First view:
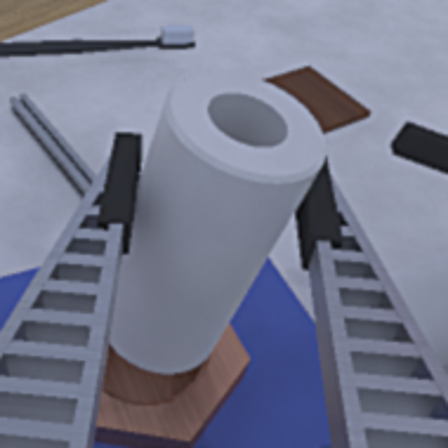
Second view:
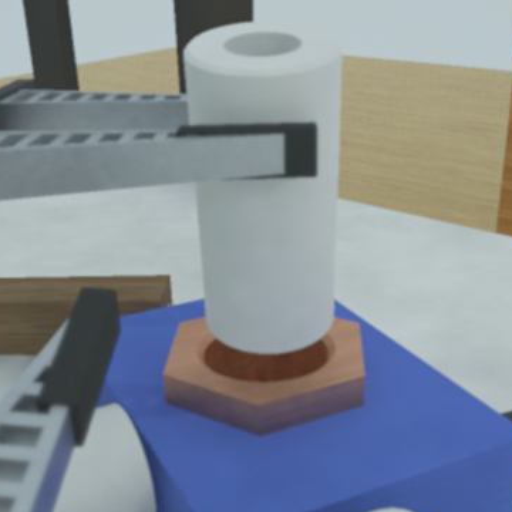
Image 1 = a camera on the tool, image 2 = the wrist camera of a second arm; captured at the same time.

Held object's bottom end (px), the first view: [159, 316]
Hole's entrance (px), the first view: [144, 342]
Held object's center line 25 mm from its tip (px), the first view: [180, 268]
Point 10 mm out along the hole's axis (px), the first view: [146, 324]
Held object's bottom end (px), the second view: [269, 314]
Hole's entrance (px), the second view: [265, 347]
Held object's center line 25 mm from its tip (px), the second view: [267, 243]
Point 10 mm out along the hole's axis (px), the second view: [265, 319]
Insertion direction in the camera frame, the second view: [0.03, 0.89, 0.46]
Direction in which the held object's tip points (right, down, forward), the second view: [0.04, 0.79, 0.61]
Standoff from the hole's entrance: 13.5 mm
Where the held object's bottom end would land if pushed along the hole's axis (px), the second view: [270, 352]
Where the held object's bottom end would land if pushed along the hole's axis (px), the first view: [155, 339]

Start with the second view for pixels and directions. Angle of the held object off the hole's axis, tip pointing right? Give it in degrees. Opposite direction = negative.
0

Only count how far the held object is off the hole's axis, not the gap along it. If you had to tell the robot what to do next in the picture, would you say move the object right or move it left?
I'd say move it left.

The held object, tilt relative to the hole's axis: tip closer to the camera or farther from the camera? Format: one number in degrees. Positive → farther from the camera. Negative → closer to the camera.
10

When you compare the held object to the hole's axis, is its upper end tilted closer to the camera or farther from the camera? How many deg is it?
10° closer

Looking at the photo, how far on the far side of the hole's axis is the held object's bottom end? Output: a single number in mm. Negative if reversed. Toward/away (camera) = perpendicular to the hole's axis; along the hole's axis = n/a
-3.7

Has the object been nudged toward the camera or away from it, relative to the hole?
Toward it
